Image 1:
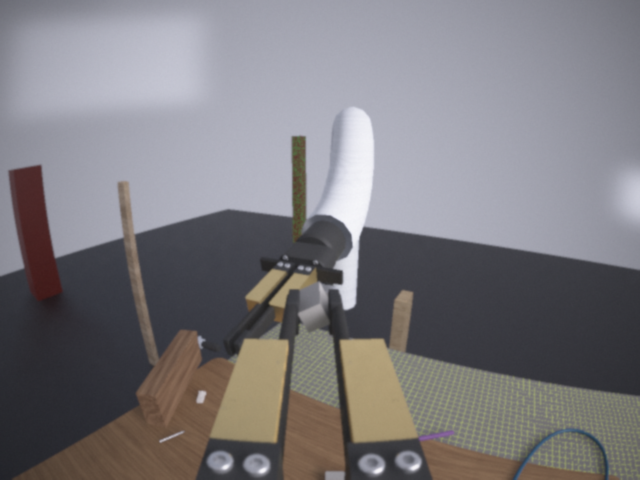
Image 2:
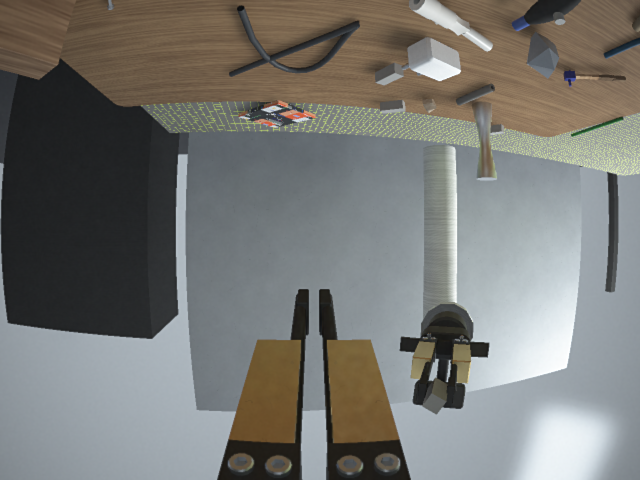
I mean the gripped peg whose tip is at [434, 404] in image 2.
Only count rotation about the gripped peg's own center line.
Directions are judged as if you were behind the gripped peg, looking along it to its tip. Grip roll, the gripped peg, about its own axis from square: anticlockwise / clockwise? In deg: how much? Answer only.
anticlockwise, 25.8°

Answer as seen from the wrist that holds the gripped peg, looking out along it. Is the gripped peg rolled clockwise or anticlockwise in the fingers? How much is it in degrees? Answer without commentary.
anticlockwise, 25.8°

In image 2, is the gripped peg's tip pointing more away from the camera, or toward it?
toward

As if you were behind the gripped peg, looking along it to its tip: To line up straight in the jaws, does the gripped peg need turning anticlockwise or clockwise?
clockwise

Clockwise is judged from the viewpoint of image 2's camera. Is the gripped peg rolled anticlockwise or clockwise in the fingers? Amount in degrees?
clockwise, 25.8°
